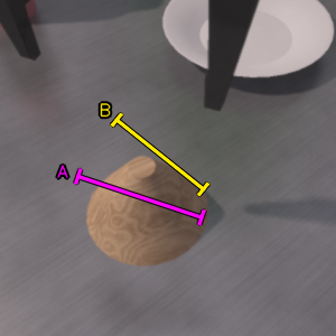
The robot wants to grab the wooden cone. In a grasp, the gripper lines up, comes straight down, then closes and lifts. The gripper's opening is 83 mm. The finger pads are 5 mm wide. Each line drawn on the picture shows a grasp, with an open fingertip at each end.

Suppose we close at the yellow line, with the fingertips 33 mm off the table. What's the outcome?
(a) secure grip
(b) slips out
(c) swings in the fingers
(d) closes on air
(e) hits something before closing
d
